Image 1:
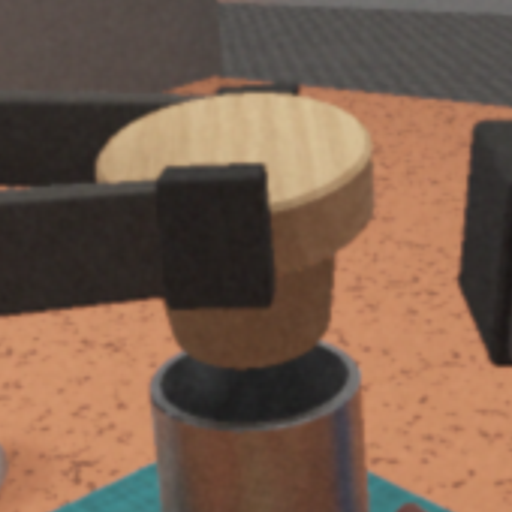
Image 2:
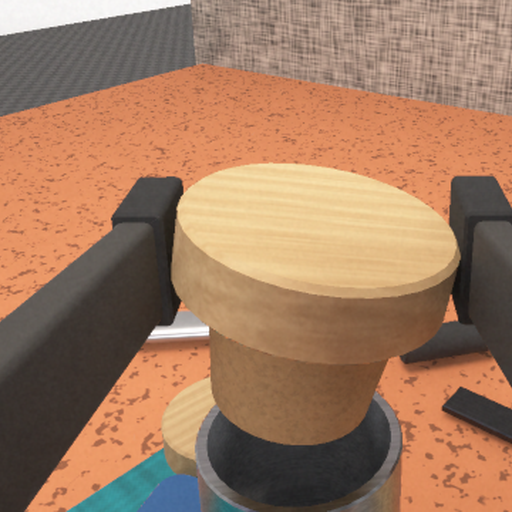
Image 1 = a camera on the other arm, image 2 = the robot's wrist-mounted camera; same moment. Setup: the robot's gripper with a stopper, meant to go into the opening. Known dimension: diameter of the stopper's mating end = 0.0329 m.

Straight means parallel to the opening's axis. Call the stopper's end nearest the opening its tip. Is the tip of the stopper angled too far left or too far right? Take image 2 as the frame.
Too far left
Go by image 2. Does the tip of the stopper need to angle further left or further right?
Further right
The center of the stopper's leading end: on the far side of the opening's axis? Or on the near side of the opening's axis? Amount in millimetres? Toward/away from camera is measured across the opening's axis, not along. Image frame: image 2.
0 mm
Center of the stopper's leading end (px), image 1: (250, 320)
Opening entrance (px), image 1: (253, 376)
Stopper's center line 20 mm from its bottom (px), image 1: (240, 221)
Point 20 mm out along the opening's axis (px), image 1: (245, 271)
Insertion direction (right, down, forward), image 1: [0.09, 0.97, 0.23]
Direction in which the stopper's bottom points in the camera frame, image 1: [0.11, 0.91, 0.40]
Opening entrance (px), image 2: (299, 433)
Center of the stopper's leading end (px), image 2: (291, 387)
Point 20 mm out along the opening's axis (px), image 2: (296, 341)
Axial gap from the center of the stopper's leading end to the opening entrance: 10 mm
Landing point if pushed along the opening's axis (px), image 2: (292, 432)
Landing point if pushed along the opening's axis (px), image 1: (255, 373)
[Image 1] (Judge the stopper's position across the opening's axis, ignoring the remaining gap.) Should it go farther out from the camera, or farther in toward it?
Farther in toward the camera, 1 mm.
